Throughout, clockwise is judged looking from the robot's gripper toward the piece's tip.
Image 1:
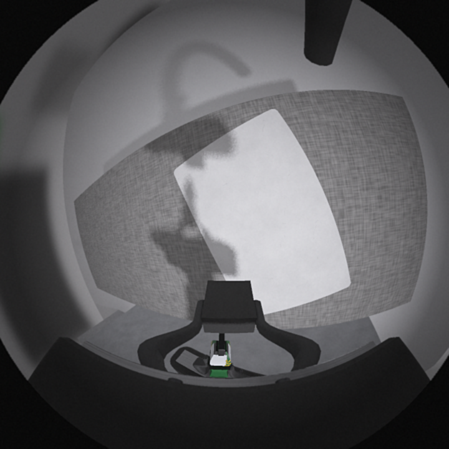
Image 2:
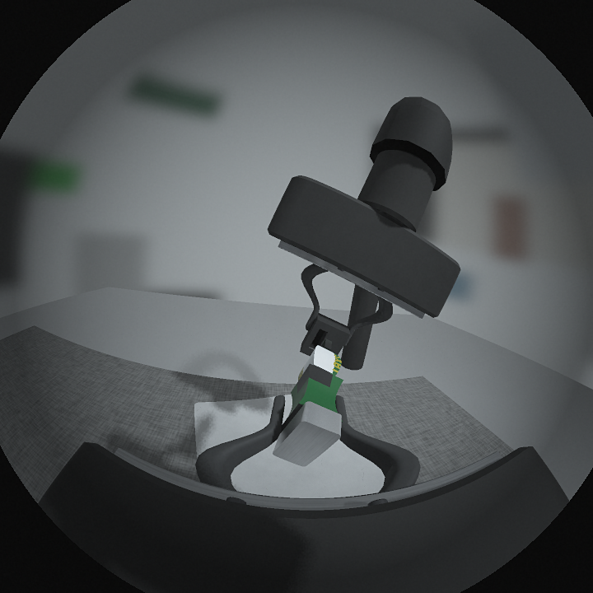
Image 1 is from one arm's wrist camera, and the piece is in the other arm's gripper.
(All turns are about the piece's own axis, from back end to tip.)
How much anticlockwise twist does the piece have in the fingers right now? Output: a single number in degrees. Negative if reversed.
-27
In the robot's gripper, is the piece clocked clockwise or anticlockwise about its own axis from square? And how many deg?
27 deg clockwise
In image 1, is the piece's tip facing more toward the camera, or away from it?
Toward
